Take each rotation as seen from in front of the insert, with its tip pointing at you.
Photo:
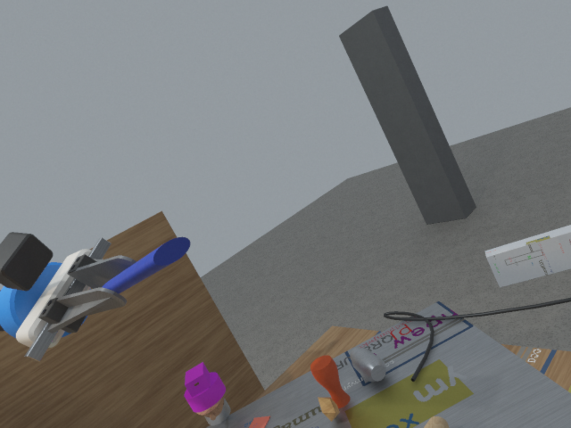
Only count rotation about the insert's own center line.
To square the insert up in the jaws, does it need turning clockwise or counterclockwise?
counterclockwise
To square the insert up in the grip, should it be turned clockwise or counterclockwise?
counterclockwise
